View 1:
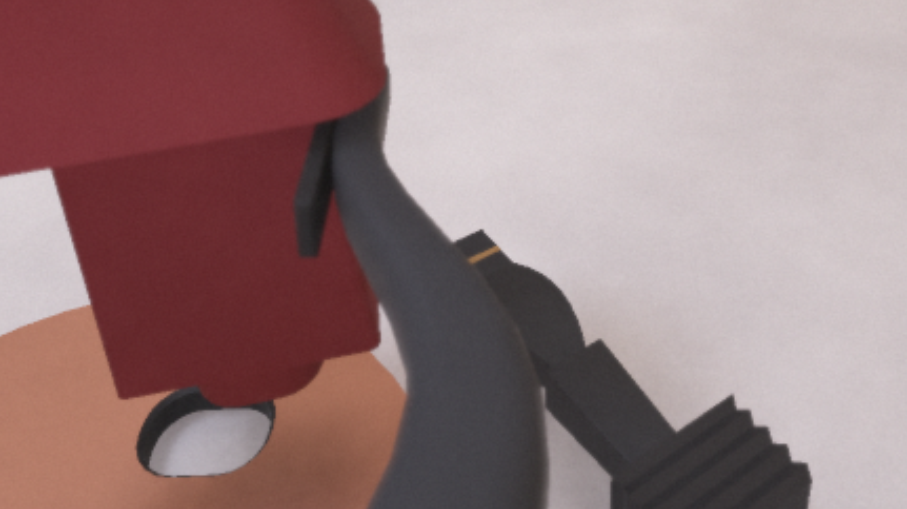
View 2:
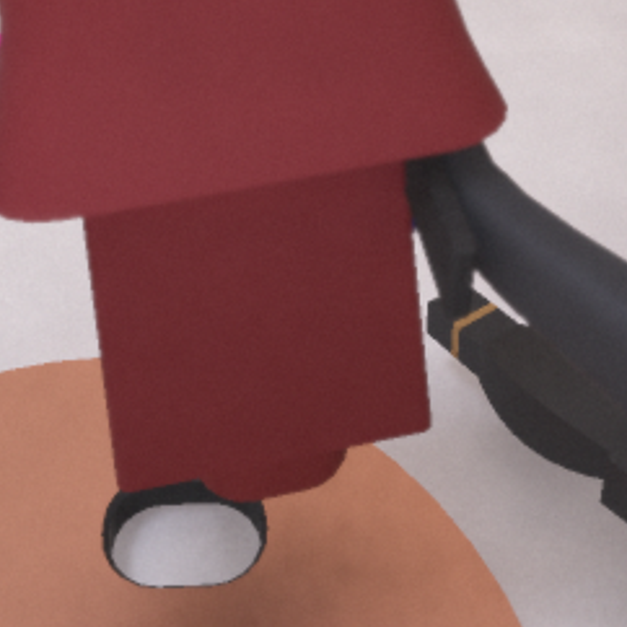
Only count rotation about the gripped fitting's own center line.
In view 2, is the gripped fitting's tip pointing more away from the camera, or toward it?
away
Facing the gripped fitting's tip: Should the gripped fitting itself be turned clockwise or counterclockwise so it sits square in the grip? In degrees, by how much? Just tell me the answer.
8° counterclockwise
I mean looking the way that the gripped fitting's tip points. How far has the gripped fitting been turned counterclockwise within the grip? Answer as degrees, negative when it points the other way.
8
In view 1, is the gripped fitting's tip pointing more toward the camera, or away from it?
away
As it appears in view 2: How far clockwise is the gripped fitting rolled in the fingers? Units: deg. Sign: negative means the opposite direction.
-8
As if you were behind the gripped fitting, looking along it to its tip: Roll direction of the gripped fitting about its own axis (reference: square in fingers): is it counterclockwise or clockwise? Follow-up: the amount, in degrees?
8° counterclockwise
